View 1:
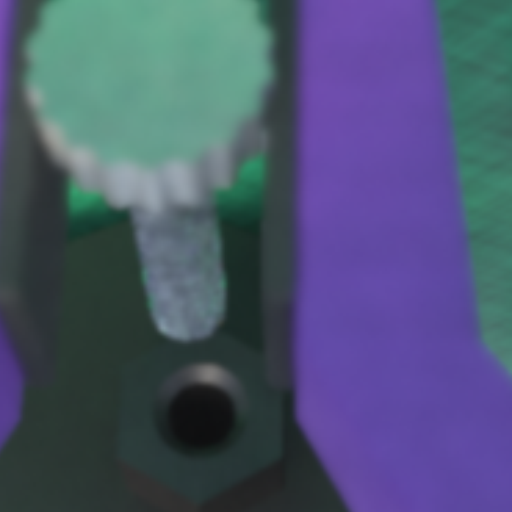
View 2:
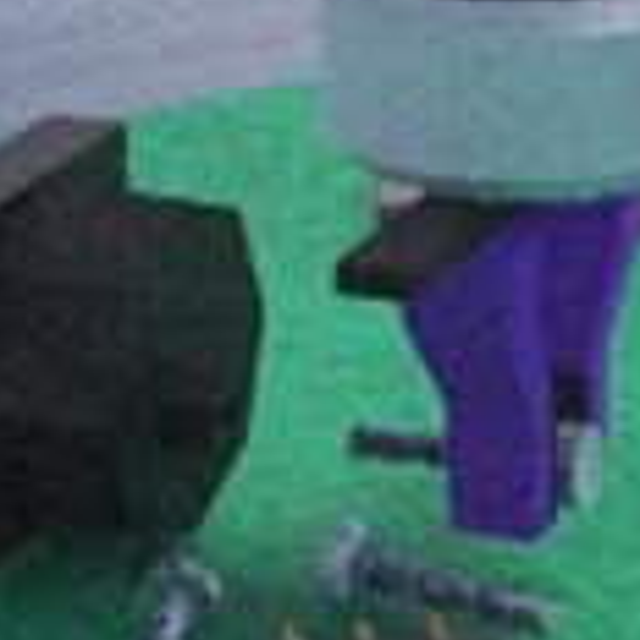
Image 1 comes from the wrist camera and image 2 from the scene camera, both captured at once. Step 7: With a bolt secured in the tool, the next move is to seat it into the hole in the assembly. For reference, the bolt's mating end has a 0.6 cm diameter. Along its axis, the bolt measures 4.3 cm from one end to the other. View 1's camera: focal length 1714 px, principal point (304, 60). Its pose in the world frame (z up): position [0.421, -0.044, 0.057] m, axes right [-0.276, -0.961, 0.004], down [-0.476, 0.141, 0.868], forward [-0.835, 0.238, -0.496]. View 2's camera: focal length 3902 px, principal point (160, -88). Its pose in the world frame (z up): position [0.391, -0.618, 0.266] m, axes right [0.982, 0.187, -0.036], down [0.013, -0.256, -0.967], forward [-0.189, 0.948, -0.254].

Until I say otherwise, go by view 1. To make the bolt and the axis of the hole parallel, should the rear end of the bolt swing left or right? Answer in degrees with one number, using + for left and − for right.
0

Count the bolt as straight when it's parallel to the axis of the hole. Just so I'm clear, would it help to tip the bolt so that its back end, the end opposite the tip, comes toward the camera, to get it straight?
No

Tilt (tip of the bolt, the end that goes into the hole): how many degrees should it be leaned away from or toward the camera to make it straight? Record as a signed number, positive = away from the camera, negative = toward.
-2°

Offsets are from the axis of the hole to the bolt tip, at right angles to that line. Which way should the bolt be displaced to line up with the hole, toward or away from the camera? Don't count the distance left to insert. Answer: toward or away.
toward
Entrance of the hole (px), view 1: (200, 410)
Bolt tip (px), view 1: (188, 306)
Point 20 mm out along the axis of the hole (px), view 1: (187, 333)
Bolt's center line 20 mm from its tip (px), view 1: (173, 210)
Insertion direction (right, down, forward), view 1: [0.00, 0.50, 0.87]
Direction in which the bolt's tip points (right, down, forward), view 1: [-0.01, 0.46, 0.89]
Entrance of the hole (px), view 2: (232, 415)
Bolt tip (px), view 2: (354, 440)
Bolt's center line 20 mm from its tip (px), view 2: (461, 453)
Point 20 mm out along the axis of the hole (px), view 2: (337, 431)
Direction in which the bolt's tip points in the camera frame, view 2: [-0.89, -0.05, 0.46]
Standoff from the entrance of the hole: 23.3 mm
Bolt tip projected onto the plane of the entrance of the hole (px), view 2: (232, 421)
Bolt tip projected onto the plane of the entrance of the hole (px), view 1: (204, 399)

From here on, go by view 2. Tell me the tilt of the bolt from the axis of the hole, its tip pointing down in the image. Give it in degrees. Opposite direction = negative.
+2

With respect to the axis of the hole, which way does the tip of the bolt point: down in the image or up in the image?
Down

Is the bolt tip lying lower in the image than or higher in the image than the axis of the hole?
Lower

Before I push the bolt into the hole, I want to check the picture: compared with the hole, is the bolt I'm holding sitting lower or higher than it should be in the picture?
lower
